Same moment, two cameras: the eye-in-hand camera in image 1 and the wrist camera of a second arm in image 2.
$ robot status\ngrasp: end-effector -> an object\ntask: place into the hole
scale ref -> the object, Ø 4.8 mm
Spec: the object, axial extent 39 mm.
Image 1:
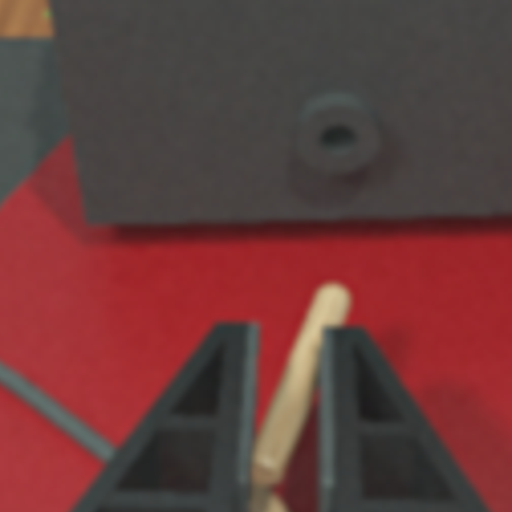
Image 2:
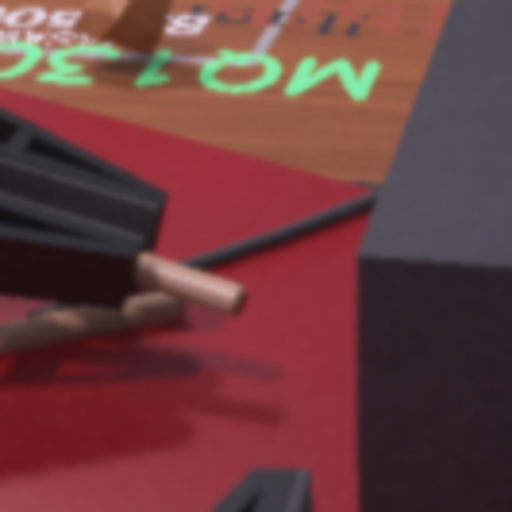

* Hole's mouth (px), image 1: x=338, y=140
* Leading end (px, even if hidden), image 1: x=334, y=297
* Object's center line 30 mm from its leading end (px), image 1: x=280, y=429
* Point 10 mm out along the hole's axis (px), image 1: x=339, y=181
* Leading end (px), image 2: x=242, y=303
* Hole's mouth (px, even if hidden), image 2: x=397, y=251
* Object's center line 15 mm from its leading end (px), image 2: x=153, y=273
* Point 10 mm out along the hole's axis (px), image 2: x=328, y=247
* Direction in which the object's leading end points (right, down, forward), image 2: [0.93, 0.31, -0.18]
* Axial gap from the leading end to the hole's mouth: 23 mm
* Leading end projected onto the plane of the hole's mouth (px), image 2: x=397, y=314
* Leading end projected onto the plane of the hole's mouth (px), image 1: x=332, y=196
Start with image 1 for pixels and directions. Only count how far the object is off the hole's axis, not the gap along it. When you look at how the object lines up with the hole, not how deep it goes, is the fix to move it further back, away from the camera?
No
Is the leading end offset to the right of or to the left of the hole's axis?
Left
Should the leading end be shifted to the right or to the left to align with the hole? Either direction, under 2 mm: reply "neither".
neither
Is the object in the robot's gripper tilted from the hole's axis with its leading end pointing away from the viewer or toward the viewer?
Away
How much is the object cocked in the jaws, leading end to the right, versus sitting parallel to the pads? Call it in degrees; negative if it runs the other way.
14
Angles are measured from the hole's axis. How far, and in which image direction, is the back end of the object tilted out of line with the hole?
14° to the left
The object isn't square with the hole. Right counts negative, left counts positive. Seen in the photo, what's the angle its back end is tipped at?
14°
